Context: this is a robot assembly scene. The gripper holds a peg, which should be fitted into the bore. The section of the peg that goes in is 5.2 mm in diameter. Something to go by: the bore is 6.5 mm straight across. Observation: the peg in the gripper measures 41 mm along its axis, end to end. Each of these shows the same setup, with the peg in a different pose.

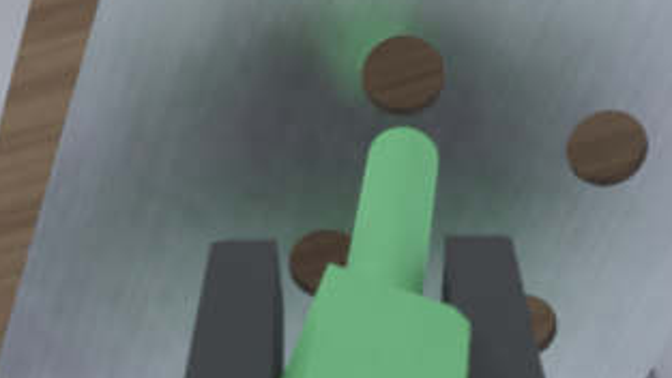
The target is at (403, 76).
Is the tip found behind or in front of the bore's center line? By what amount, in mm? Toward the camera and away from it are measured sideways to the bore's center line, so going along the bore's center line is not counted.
Behind, 3.6 mm

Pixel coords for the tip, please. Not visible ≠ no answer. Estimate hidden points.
(403, 155)

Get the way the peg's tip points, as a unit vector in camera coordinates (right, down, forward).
[0.10, -0.59, 0.80]

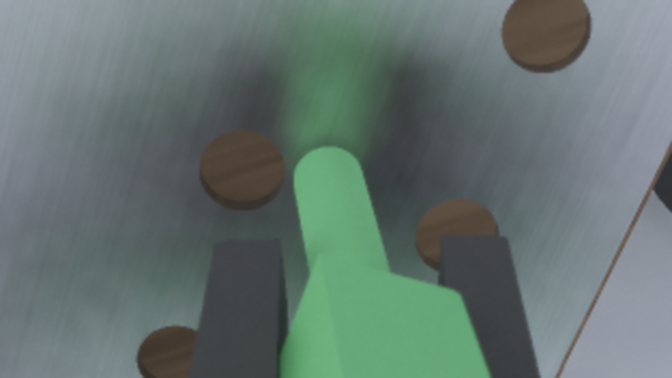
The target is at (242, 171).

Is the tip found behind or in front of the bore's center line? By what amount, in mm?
Behind, 0.4 mm

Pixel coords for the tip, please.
(327, 176)

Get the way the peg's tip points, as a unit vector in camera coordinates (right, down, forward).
[-0.11, -0.52, 0.85]

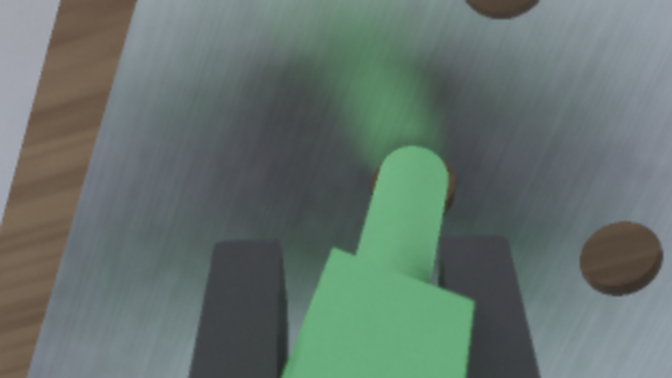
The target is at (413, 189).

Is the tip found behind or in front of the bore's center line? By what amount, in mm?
In front, 1.2 mm

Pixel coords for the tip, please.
(414, 176)

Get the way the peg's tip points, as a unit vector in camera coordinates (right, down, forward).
[0.13, -0.51, 0.85]
